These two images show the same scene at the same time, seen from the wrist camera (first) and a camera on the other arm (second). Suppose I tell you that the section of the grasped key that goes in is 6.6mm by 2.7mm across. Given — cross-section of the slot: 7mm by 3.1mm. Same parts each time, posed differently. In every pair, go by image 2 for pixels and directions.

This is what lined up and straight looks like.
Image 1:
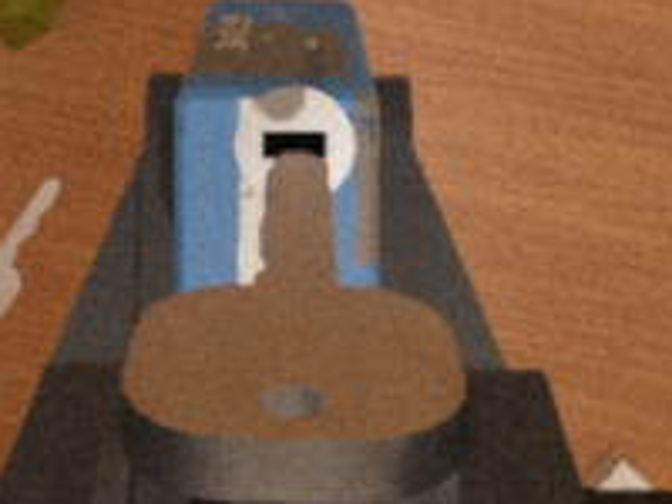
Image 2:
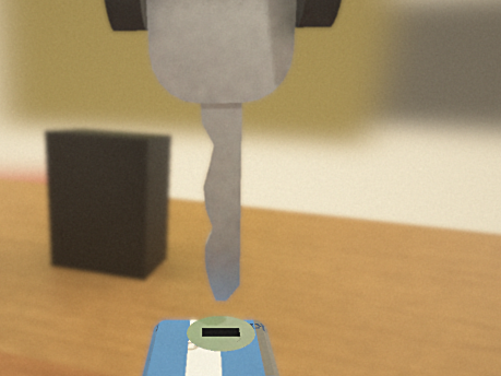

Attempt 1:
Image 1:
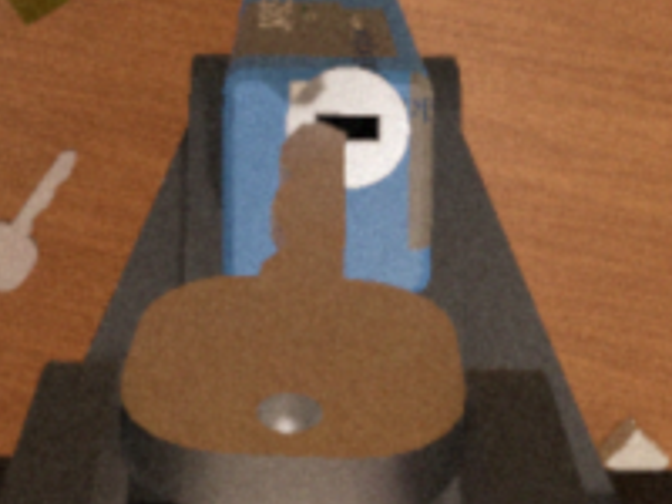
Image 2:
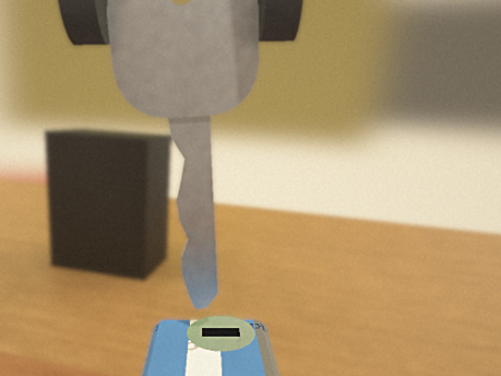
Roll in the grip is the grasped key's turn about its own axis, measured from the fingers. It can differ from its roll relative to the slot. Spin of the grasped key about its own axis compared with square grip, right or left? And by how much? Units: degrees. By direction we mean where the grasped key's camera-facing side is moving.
0°

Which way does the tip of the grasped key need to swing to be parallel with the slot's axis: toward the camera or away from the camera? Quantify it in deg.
Toward, 3°

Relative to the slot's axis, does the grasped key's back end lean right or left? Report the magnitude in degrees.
Left, 2°
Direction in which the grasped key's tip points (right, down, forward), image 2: [0.05, 0.94, 0.32]

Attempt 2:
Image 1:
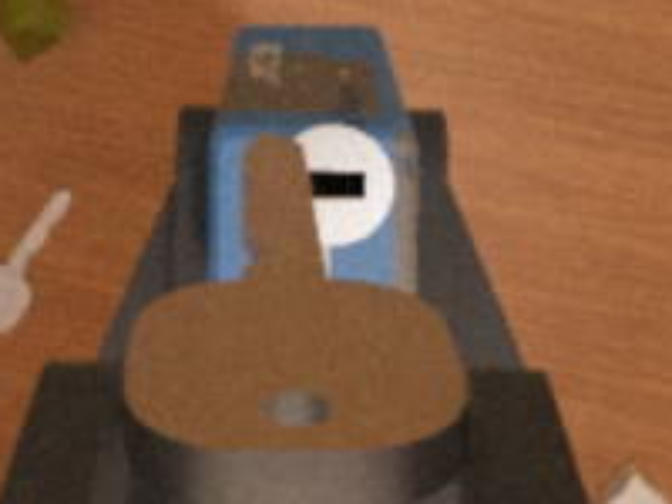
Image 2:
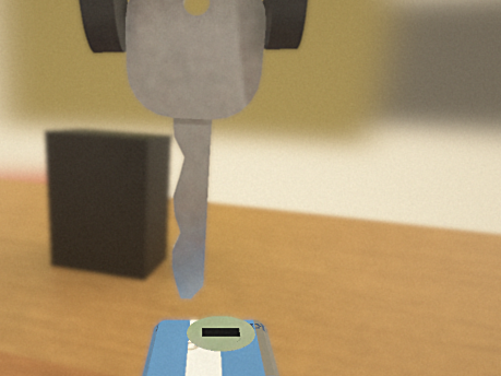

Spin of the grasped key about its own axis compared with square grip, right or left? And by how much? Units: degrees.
0°

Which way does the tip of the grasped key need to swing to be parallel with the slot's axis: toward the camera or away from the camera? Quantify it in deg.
Toward, 3°

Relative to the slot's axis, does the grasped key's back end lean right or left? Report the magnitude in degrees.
Right, 3°
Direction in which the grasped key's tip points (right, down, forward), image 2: [-0.04, 0.95, 0.32]

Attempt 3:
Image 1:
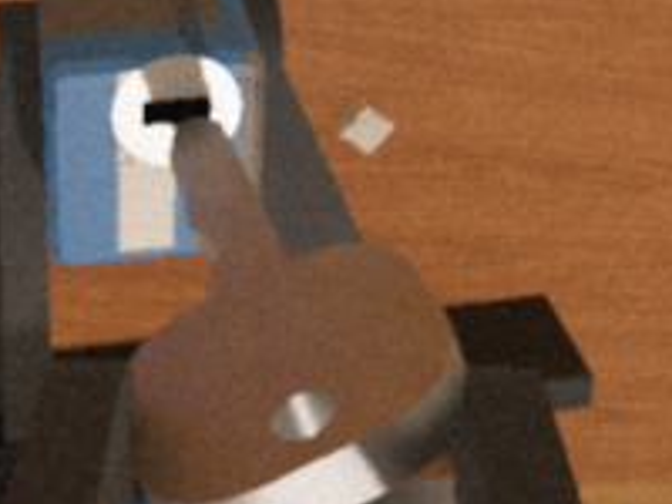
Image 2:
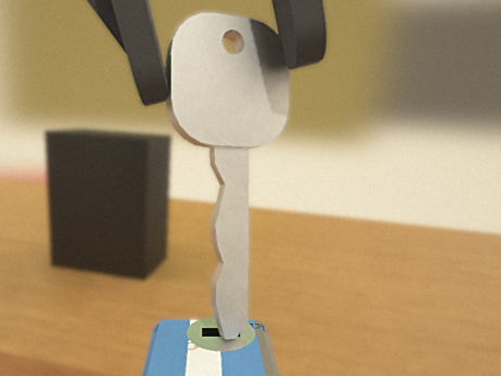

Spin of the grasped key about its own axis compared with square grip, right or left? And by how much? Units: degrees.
Right, 21°

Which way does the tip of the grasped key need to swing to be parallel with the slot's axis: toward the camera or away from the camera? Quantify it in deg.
Away, 13°

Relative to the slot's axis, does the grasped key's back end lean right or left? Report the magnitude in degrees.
0°
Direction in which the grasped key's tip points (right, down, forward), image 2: [0.00, 1.00, 0.06]
